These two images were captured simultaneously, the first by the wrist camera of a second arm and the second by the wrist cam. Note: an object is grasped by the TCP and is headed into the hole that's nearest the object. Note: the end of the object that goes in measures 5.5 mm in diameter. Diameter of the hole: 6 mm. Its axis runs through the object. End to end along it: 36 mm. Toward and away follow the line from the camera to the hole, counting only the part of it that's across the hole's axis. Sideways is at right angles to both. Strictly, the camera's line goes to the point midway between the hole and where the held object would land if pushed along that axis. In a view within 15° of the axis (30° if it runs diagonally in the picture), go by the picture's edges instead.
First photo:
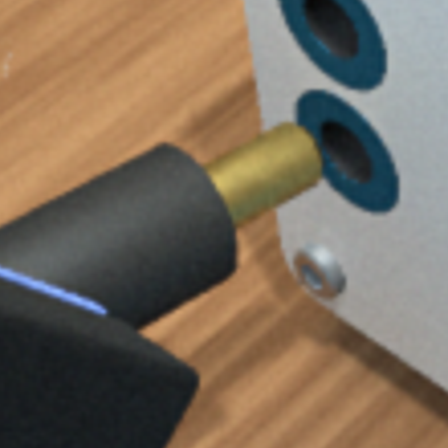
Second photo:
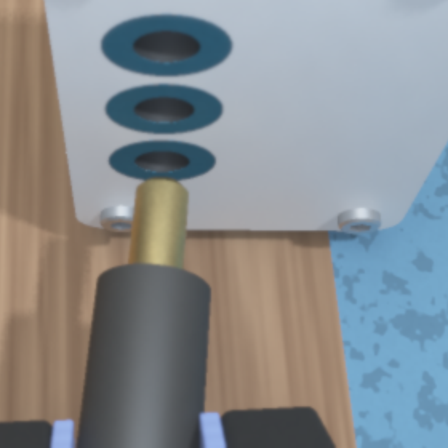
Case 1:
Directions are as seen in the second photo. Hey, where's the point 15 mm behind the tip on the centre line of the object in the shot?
[150, 328]

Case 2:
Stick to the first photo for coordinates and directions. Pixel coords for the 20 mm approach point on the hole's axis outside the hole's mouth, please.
[155, 299]

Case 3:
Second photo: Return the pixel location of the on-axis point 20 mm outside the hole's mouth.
[161, 353]

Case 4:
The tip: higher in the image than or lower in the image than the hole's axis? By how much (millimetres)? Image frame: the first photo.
2 mm higher

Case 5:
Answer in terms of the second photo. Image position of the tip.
[163, 185]

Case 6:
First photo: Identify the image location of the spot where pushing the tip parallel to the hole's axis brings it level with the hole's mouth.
[343, 121]

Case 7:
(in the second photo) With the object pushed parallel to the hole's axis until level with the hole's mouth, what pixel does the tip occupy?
[163, 149]

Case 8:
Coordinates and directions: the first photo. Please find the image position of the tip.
[307, 149]

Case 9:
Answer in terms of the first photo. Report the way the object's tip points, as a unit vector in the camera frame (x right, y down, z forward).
[0.75, -0.36, 0.56]

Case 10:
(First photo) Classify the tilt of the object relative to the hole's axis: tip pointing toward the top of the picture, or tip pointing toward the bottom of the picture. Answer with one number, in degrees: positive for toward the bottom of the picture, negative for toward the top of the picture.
+8

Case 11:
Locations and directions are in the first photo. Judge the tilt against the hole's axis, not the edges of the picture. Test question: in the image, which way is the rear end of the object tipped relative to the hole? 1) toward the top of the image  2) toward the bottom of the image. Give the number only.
1

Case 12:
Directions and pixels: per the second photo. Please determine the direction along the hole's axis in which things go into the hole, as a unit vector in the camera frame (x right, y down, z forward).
[0.00, -0.85, 0.53]

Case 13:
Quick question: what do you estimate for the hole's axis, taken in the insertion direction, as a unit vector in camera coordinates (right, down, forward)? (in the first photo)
[0.69, -0.48, 0.54]

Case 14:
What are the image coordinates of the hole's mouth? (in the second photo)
[162, 161]

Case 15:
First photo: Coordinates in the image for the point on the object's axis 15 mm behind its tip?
[147, 236]

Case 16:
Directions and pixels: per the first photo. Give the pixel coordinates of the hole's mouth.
[346, 151]

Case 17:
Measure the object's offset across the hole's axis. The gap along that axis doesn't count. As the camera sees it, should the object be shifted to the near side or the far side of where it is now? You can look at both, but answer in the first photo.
the far side

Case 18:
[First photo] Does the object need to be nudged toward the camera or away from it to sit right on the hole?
Away from it
